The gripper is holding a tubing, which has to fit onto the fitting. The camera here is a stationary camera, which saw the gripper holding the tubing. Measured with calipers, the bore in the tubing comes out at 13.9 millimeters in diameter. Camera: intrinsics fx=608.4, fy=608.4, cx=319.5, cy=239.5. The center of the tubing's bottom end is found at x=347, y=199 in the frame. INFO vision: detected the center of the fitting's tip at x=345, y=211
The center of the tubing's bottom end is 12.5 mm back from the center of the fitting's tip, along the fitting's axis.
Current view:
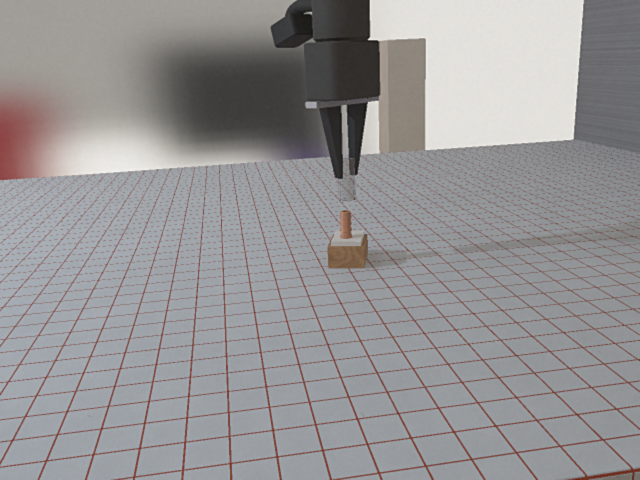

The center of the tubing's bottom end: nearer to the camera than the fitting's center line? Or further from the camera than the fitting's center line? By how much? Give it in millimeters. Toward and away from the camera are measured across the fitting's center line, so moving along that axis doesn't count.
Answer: Can't tell exactly from this view: probably between 15.0 mm nearer and 3.0 mm further. I'd look again from closer, or from another side.

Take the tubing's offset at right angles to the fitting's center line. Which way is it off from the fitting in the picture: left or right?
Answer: Right

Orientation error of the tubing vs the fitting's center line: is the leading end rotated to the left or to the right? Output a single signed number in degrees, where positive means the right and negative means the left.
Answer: +1.1

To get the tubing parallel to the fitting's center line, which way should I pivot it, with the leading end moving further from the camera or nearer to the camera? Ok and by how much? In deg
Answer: further, 4.8°

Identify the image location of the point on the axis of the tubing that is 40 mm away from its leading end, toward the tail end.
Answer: x=345, y=161

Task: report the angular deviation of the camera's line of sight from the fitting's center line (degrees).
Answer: 75.9°

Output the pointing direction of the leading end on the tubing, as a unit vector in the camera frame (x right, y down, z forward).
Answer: [0.06, 0.98, 0.21]

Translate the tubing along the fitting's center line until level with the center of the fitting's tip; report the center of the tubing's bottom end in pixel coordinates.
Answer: x=347, y=211

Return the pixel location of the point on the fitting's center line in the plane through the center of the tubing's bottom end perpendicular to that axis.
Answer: x=344, y=199
